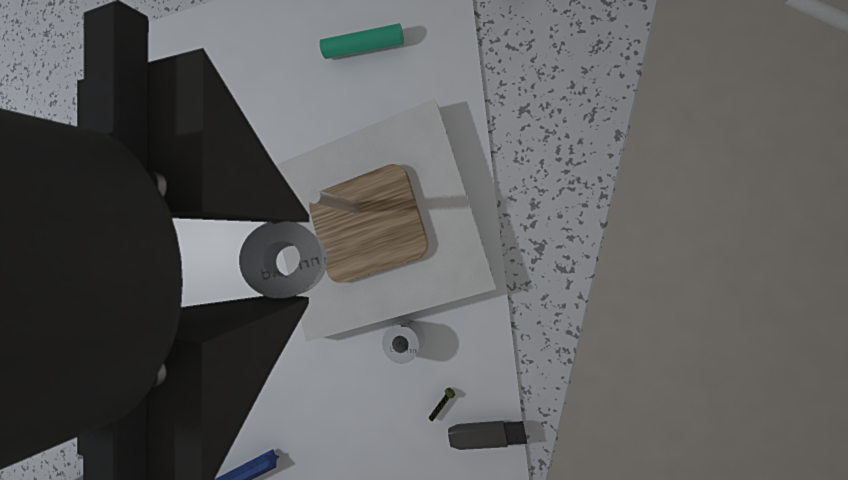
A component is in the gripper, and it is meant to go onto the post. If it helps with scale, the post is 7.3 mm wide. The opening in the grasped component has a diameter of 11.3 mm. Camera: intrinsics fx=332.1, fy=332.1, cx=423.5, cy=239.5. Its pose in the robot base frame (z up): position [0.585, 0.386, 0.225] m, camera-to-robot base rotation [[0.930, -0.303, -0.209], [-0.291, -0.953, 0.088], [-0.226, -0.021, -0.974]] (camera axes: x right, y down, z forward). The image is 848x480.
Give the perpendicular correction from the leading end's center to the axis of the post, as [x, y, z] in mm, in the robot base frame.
[-9.7, 36.4, 0.0]
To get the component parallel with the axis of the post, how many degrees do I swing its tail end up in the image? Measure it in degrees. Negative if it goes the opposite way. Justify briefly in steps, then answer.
Leading end at [292, 261]
10 mm back along its center line: [286, 259]
If it were straight, that would be at [274, 262]
The difference has a component of 4.0 px up in the image
At about 2.93 px/mm, that's 4.0 / 2.93 = 1.4 mm
Its tail end leans asin(1.4 / 10) = 8° that way, so its leading end points down in the image
So: -8
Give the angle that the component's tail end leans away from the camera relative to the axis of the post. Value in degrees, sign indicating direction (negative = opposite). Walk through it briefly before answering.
Leading end at [292, 261]
10 mm back along its center line: [286, 259]
If it were straight, that would be at [274, 262]
The difference has a component of 9.9 px toward the camera
At about 2.58 px/mm, that's 9.9 / 2.58 = 3.8 mm
Its tail end leans asin(3.8 / 10) = 22° that way, so its leading end points away from the camera
So: -22
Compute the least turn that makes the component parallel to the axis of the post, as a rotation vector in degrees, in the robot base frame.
[-2, -24, 0]
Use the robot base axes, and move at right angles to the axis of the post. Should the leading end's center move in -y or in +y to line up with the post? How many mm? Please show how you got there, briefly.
Move down in the image ≈ -29.1 mm, along [-0.42, -0.91, 0.00]
Move away from the camera ≈ 23.9 mm, along [-0.91, 0.42, 0.00]
y: -29.1 × -0.91 + 23.9 × 0.42 = 36.5 mm
So: +y, 36.5 mm
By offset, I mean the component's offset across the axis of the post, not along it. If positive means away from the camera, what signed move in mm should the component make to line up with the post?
+23.9 mm
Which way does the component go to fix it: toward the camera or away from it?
Away from the camera, 23.9 mm.
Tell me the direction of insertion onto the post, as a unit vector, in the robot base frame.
[0.00, 0.00, -1.00]
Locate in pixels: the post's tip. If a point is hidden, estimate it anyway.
[314, 196]
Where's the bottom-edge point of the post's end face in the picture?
[313, 203]
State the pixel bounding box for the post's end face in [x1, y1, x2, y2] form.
[307, 189, 320, 203]
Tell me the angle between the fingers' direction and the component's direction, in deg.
31°
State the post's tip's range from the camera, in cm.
18.5 cm
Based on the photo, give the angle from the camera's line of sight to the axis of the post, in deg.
32°
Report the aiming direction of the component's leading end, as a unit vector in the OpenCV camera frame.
[-0.18, 0.11, 0.98]
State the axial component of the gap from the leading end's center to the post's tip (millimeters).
47.2 mm
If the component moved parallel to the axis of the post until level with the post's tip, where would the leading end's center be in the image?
[349, 257]
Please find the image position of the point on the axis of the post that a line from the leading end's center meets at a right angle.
[247, 178]
